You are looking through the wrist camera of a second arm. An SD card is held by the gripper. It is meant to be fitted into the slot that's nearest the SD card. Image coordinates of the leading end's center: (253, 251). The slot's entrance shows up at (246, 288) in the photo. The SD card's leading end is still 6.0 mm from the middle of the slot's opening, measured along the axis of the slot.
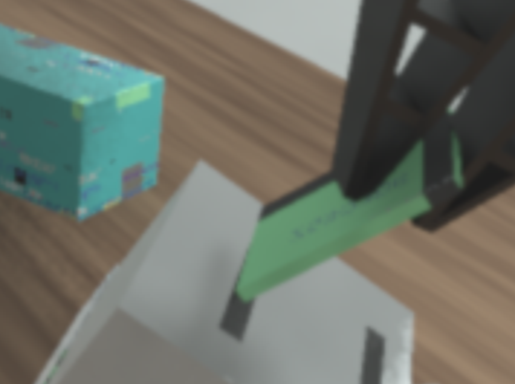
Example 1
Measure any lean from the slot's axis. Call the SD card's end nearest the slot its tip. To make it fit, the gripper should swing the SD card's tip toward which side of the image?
Right
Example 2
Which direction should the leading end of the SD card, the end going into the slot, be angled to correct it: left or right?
right
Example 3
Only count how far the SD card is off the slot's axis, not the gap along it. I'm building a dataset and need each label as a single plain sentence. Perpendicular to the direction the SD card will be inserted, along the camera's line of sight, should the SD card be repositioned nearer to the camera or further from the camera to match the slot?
It should be repositioned further from the camera.
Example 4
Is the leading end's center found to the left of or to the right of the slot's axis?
Left
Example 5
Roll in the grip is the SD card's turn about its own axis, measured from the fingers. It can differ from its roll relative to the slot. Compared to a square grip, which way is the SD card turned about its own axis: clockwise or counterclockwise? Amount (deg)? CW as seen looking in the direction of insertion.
24° clockwise
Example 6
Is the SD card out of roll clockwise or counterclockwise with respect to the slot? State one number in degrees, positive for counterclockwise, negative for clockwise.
2
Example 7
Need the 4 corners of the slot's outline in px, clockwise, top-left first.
(250, 241), (269, 255), (241, 343), (218, 327)
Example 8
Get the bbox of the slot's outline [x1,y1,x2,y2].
[218, 241, 269, 343]
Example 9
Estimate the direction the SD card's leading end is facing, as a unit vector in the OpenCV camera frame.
[-0.84, 0.45, 0.29]
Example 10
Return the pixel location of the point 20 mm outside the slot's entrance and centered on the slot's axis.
(330, 188)
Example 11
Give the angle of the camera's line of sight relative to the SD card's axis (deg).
68
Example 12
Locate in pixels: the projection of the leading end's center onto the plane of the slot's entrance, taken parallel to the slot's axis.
(228, 280)
